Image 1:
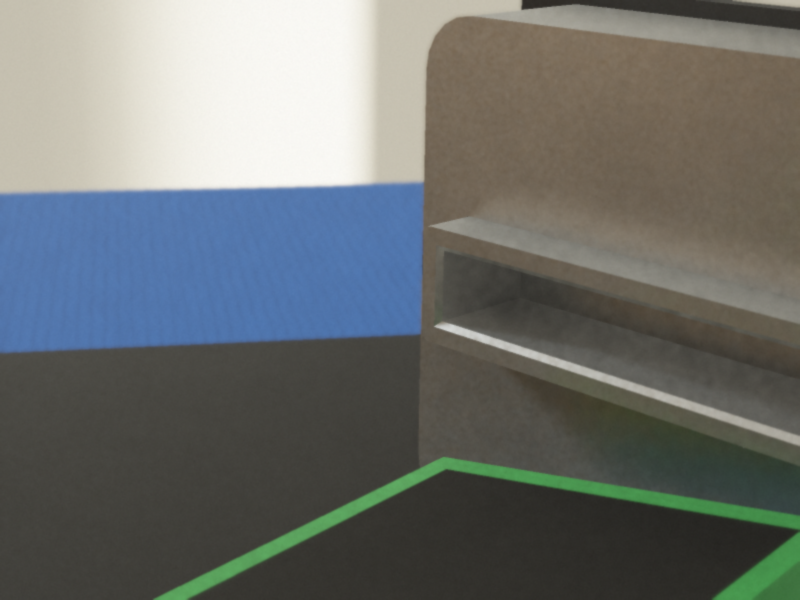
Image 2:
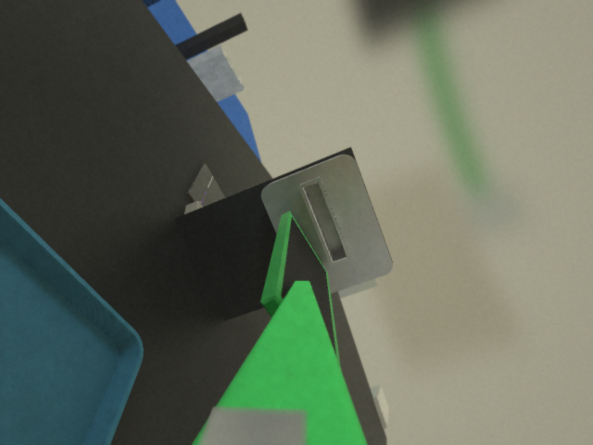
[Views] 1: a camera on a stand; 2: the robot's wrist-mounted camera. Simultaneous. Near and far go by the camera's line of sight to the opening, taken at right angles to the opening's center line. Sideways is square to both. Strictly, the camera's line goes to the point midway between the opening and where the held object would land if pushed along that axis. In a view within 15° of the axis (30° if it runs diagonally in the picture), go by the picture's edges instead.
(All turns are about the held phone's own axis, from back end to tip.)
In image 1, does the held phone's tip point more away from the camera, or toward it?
away

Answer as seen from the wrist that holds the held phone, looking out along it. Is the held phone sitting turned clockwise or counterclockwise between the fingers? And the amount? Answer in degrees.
counterclockwise, 30 degrees

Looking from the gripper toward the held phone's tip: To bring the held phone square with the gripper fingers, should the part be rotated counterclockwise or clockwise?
clockwise
